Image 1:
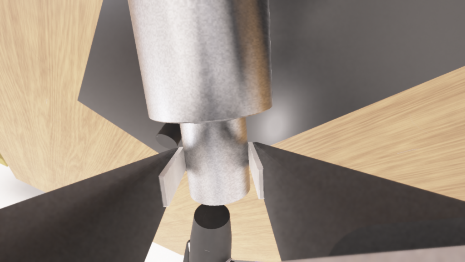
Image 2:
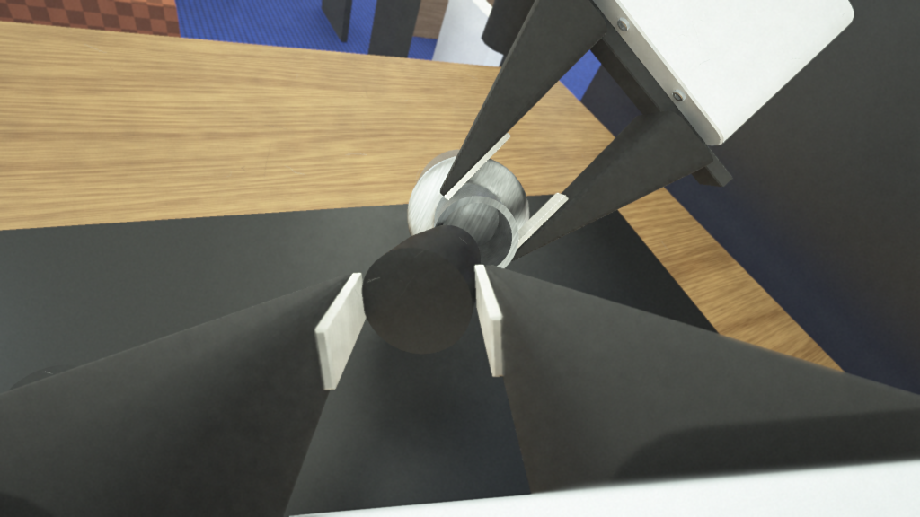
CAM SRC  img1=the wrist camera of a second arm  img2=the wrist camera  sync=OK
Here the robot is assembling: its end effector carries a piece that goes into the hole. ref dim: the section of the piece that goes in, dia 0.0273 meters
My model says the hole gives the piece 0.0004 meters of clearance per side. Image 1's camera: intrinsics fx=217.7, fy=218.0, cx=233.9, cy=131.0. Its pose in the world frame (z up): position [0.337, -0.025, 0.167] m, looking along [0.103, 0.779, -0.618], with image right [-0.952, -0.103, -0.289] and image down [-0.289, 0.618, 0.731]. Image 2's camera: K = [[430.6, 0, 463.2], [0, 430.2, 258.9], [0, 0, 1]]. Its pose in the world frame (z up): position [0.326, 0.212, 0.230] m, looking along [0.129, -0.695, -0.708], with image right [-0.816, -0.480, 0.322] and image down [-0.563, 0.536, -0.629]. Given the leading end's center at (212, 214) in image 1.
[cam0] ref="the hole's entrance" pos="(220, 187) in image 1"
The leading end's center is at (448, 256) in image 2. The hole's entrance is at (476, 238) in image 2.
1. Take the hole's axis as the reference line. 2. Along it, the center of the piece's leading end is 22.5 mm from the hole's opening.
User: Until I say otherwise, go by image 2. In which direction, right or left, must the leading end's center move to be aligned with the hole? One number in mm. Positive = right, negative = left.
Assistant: 11
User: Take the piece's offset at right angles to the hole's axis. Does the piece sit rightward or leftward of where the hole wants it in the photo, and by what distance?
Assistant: Leftward, 11 mm
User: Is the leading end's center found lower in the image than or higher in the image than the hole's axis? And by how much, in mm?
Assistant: Lower, 1 mm
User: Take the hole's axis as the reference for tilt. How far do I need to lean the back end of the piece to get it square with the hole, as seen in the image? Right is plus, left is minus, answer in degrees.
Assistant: 13°
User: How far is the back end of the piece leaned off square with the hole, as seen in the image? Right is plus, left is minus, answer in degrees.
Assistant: -13°
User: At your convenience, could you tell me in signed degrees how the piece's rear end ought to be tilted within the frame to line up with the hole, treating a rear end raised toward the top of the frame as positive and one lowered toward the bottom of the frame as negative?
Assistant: +2°
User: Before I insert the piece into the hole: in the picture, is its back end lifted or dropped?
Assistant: Dropped
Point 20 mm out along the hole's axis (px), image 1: (223, 218)
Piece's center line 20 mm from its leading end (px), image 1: (211, 236)
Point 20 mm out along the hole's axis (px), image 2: (481, 252)
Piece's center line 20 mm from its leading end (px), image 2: (434, 276)
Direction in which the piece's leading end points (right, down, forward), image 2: [0.17, -0.30, 0.94]
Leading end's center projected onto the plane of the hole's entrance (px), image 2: (447, 241)
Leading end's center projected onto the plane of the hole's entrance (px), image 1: (208, 181)
